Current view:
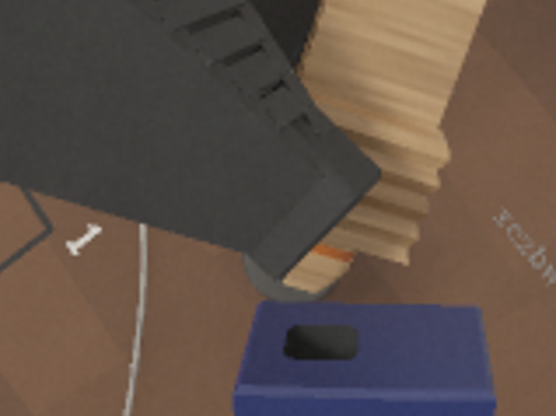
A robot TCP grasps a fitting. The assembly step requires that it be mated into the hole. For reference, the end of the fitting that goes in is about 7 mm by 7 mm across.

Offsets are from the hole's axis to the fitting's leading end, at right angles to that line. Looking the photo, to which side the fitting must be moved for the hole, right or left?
Right

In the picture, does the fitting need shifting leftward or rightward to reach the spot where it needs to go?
It needs shifting rightward.

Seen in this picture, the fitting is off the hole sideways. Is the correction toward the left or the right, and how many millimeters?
Toward the right, 2.0 mm

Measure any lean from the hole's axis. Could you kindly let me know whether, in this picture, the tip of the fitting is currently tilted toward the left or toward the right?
The tip is tilted toward the left.

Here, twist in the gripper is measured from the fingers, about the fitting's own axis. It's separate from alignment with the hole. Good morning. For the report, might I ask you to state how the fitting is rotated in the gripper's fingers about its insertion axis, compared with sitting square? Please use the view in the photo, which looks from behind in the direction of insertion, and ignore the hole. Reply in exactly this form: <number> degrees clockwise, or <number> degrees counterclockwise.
20 degrees counterclockwise

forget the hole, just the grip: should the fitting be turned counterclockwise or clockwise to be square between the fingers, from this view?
clockwise

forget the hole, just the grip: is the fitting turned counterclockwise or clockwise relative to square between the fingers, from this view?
counterclockwise
